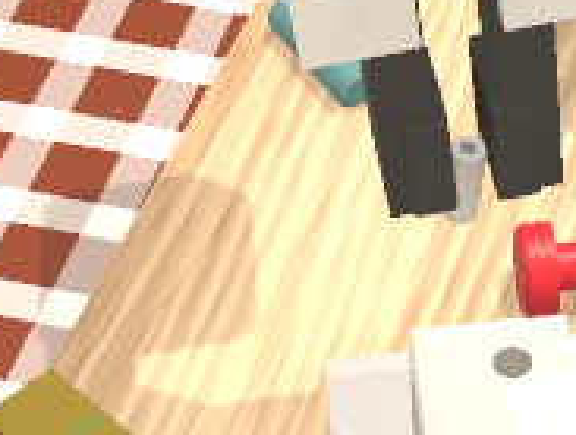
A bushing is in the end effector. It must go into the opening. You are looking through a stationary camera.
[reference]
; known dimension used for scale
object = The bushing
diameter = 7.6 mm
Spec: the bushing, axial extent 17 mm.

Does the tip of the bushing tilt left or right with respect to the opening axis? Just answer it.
left
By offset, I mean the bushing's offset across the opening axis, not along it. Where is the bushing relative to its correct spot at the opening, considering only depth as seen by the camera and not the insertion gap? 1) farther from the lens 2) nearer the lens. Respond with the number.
1
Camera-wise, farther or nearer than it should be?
Farther
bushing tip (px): (459, 210)
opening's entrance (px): (512, 362)
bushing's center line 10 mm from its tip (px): (464, 174)
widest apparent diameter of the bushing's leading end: 38 px
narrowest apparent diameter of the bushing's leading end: 27 px
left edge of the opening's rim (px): (492, 362)
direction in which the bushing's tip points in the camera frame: [-0.12, 0.63, 0.76]
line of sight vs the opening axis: 39 deg
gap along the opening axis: 37.2 mm
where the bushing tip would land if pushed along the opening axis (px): (461, 329)
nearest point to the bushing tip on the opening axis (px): (514, 244)
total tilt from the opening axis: 6 deg
